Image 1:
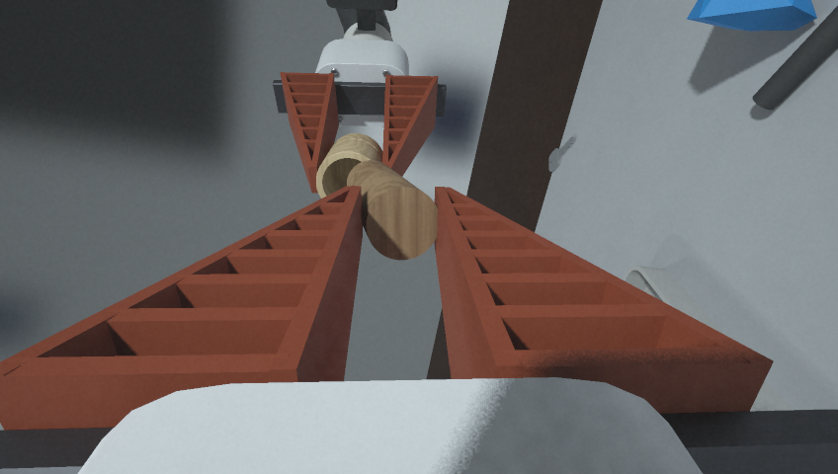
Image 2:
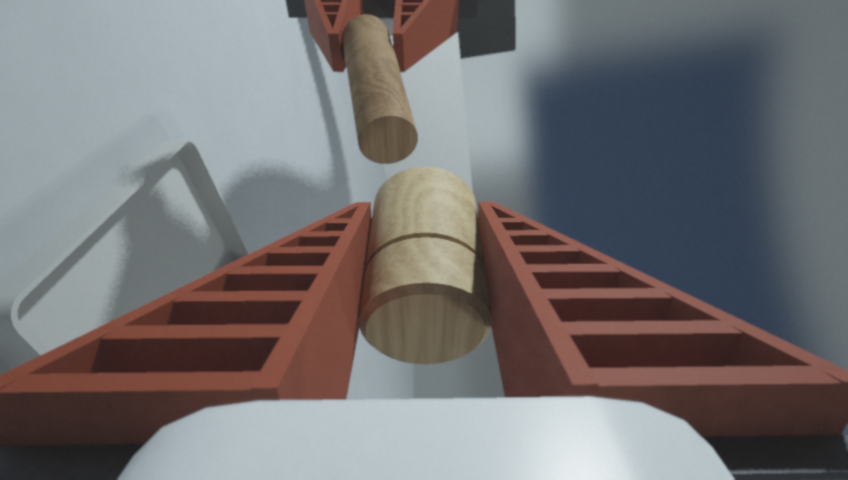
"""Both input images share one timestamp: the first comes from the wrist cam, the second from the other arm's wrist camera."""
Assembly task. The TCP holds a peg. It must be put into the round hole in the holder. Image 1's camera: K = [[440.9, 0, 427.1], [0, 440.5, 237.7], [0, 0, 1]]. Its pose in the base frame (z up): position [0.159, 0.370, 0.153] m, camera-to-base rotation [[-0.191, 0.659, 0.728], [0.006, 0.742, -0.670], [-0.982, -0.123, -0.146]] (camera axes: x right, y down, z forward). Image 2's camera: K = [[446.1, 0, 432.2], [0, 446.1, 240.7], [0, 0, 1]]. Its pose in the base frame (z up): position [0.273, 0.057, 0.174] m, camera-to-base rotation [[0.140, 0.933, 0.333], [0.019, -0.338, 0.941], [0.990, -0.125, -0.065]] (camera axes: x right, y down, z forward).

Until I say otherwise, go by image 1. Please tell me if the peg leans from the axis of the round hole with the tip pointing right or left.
Left
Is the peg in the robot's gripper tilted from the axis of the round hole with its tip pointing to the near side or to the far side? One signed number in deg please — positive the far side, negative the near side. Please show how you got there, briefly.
Tip at (371, 184)
50 mm back along its center line: (389, 207)
If it were straight, that would be at (363, 228)
The difference has a component of 25.8 px to the near side
At about 2.72 px/mm, that's 25.8 / 2.72 = 9.5 mm
Its tail end leans asin(9.5 / 50) = 11° that way, so its tip points to the far side
Answer: 11
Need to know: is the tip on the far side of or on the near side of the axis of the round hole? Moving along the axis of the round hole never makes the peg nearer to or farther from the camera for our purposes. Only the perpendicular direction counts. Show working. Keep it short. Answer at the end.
Image 1: tip at (371, 184), round hole at (349, 184)
Image 2: tip at (388, 141), round hole at (424, 208)
Let g be the gap along the axis, d the offset away from image 1's camera, and s the offset to the right in image 1
s ≈ 10.1 mm
In image 1 it looks -3.1 mm out along the axis: 0.32 g + 0.95 d - 0.07 s = -3.1
In image 2 it looks 24.5 mm out along the axis: 0.63 g - 0.74 d - 0.21 s = 24.5
Solving: g = 28.2 mm, d = -12.0 mm
Answer: Near side
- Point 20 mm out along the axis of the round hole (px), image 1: (344, 196)
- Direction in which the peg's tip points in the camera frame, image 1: [-0.25, -0.27, 0.93]
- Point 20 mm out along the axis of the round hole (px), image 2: (424, 173)
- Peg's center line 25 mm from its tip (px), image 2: (379, 100)
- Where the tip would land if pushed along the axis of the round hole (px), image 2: (383, 187)
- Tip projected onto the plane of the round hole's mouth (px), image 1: (374, 167)
